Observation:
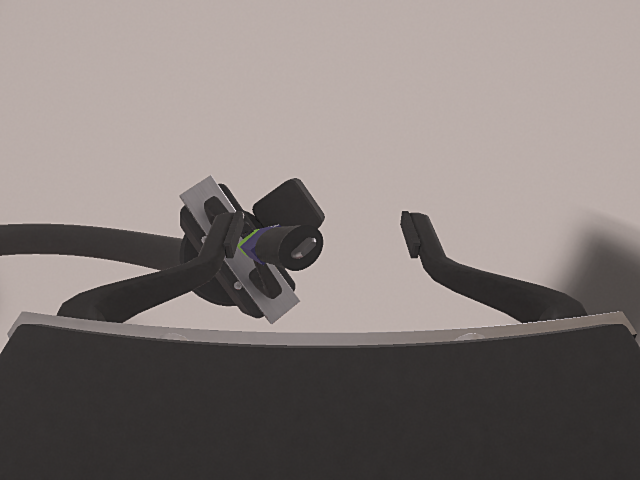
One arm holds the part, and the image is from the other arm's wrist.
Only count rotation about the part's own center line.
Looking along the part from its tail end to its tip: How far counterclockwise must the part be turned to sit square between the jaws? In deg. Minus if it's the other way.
6
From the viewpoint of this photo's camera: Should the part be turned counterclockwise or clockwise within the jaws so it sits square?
clockwise
